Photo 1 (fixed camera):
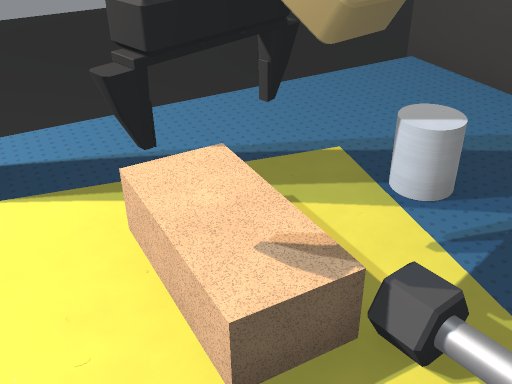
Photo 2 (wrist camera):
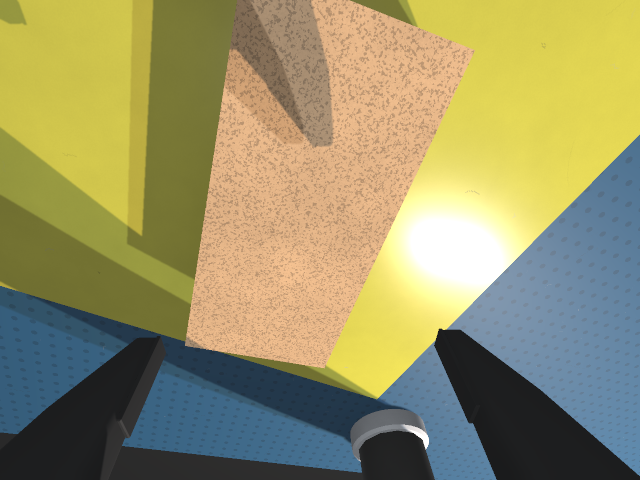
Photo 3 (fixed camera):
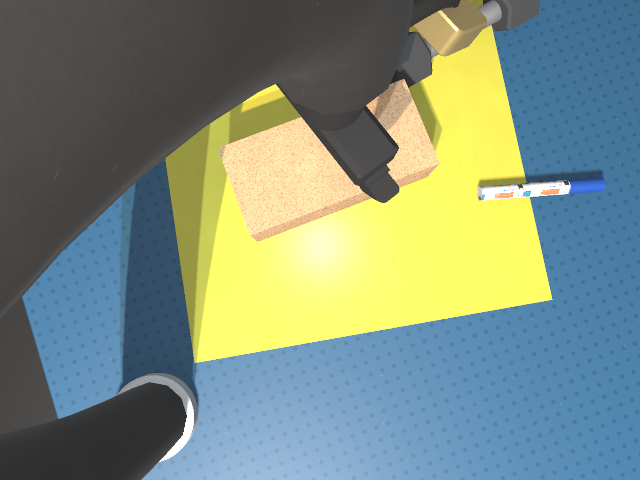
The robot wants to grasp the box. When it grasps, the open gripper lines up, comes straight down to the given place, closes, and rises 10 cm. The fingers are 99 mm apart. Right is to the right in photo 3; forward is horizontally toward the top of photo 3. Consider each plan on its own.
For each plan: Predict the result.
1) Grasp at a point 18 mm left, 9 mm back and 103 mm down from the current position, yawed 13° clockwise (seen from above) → A finger hits the box on the way in.
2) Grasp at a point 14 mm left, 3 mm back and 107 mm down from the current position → A finger hits the box on the way in.
